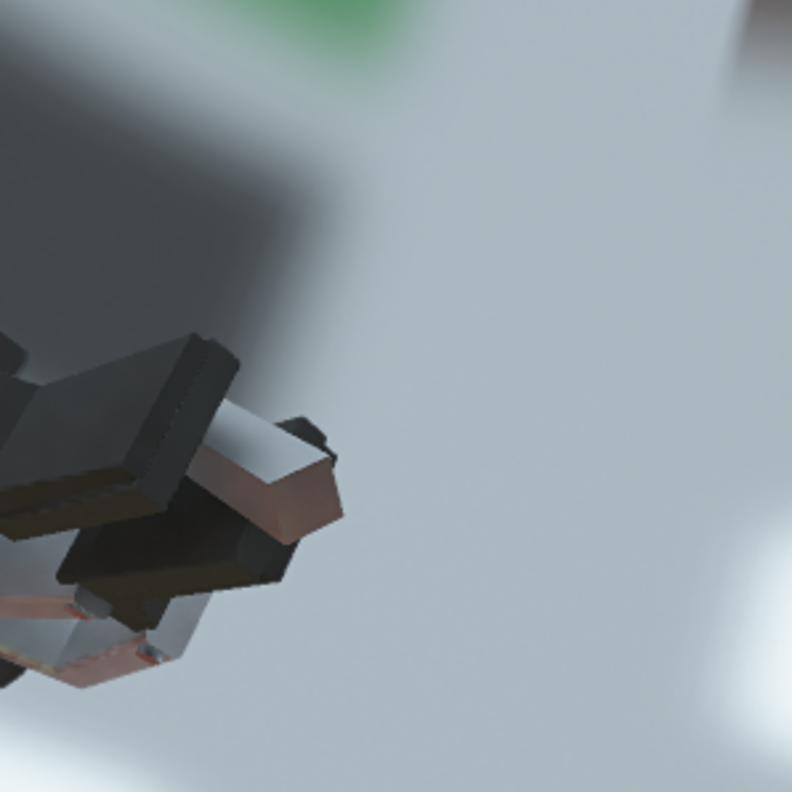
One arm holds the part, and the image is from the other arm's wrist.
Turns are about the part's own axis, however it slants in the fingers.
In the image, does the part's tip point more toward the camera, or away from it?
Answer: Toward

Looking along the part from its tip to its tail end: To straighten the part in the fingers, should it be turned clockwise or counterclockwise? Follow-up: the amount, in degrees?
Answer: 31.5° counterclockwise
